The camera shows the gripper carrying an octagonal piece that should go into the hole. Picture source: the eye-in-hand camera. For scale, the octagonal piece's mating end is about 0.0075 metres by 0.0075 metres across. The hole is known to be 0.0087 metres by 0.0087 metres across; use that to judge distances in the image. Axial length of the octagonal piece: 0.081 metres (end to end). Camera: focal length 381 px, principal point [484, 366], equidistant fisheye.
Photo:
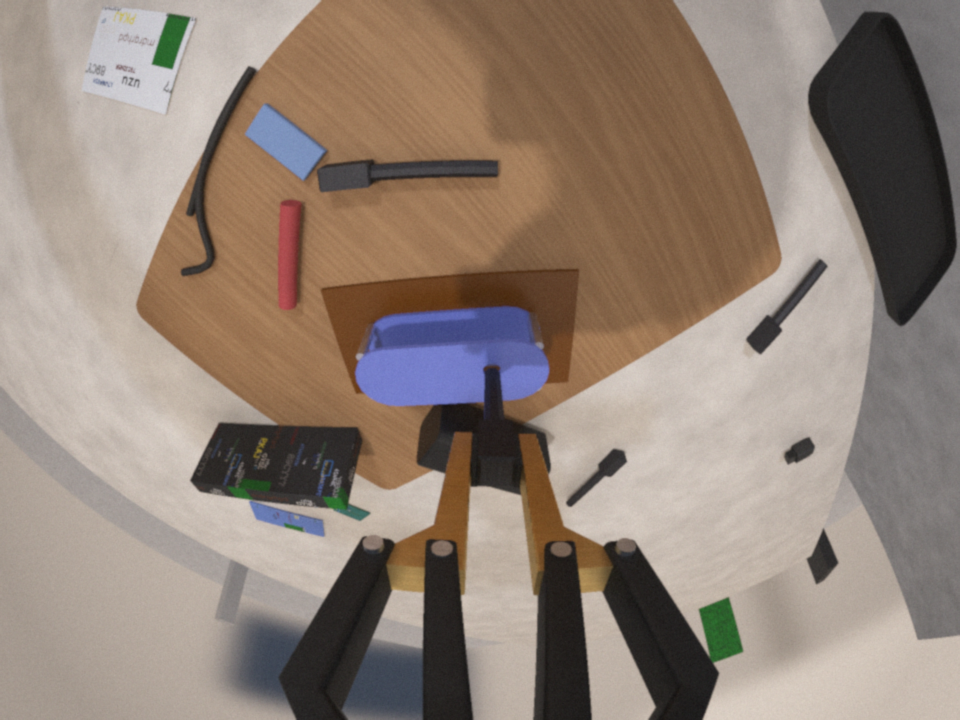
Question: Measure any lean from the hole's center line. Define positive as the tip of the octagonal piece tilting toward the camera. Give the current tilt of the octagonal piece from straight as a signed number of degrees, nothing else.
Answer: -20

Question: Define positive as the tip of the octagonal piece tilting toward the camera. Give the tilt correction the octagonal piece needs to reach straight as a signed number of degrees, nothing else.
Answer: 20

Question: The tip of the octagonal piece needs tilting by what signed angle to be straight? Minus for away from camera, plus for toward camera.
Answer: +20°
